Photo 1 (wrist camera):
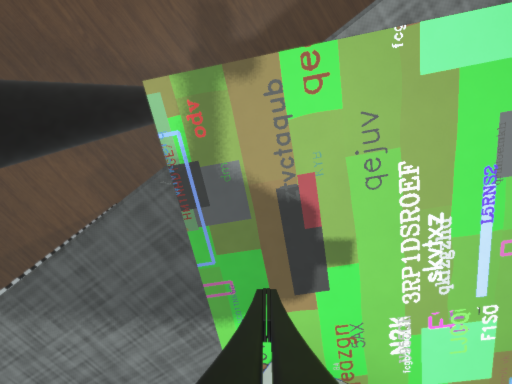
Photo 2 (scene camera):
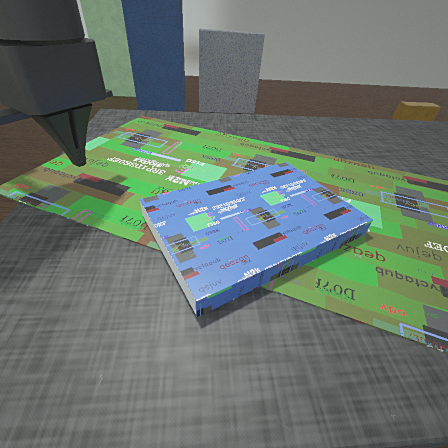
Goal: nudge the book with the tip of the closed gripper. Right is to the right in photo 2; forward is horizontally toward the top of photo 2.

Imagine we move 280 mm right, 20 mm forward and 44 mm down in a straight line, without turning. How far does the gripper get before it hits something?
About 136 mm
